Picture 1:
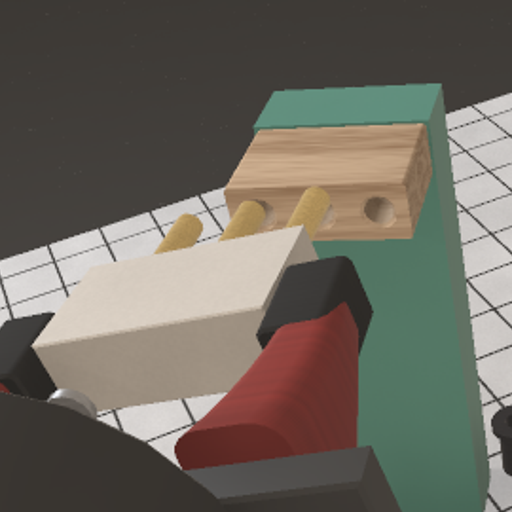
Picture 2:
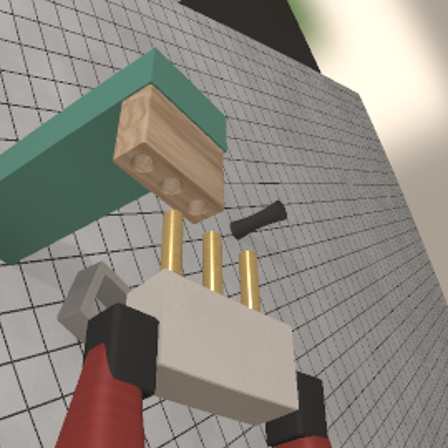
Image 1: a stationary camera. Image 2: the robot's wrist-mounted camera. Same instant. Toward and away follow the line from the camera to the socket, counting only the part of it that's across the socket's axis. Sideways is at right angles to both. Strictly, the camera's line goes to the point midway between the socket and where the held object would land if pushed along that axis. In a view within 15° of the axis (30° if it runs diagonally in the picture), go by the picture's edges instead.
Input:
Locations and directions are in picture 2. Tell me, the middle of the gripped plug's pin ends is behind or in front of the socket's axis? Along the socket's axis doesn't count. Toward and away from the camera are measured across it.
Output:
in front
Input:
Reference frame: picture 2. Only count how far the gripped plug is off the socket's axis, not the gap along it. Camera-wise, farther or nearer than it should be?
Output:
Nearer
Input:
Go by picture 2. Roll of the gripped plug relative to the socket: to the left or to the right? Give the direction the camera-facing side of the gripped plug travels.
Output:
left
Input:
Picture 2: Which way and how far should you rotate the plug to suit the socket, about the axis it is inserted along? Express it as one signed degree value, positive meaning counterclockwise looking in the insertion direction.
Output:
-11°
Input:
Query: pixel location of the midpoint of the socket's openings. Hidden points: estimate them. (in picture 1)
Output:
(317, 213)
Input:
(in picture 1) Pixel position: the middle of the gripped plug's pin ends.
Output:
(252, 212)
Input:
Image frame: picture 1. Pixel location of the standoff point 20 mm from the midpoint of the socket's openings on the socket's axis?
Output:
(292, 272)
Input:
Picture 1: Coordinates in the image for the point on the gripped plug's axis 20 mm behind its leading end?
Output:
(213, 278)
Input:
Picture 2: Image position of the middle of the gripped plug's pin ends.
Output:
(212, 236)
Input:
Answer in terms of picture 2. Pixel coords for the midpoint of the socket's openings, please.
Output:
(170, 186)
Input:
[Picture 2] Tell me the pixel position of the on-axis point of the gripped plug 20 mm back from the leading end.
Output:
(212, 307)
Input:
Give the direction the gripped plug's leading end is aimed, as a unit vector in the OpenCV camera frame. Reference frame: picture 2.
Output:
[-0.01, -0.70, 0.71]
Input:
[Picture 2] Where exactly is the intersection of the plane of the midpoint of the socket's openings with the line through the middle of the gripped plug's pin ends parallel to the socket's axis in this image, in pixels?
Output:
(211, 158)
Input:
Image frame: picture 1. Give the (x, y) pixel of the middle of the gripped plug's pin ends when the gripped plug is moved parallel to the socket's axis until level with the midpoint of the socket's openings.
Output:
(291, 138)
